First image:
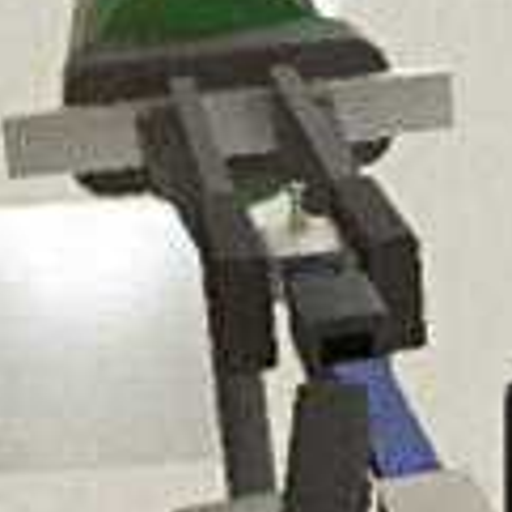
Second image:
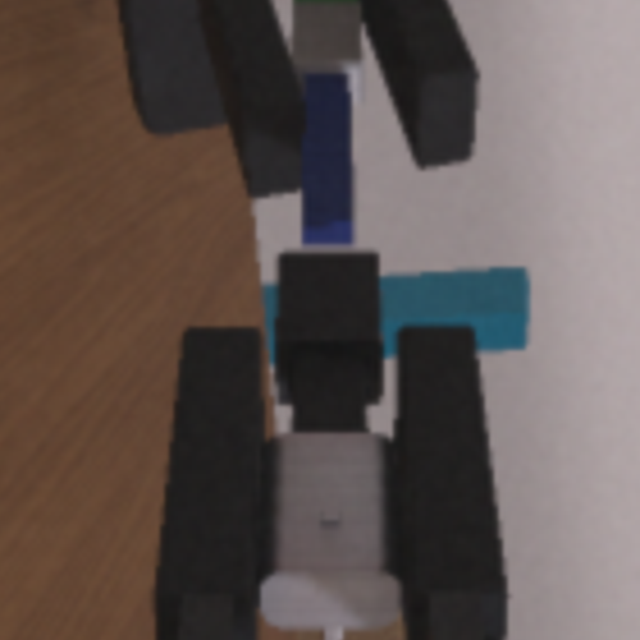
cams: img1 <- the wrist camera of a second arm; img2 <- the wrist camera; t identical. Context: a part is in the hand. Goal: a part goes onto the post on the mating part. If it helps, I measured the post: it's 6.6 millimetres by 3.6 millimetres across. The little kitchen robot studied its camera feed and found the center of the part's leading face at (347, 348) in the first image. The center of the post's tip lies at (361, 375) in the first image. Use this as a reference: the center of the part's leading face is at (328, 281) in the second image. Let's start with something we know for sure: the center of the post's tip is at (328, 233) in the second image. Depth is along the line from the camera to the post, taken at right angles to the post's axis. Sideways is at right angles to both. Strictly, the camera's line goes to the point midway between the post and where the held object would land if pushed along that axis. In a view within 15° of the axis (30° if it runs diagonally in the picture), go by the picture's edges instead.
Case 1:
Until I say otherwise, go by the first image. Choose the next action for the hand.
It's lined up and straight, so guide it straight on.

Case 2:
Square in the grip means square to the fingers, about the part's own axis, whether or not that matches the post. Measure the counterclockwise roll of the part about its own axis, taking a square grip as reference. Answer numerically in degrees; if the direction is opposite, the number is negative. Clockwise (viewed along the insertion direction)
0
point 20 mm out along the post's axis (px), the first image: (335, 323)
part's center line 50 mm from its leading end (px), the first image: (296, 241)
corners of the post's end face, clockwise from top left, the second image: (300, 221), (354, 220), (354, 245), (301, 245)
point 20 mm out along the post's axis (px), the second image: (328, 332)
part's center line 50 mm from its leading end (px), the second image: (330, 596)
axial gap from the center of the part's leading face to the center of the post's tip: 10 mm
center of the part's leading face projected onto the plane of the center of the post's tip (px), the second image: (328, 233)
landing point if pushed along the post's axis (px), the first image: (361, 375)
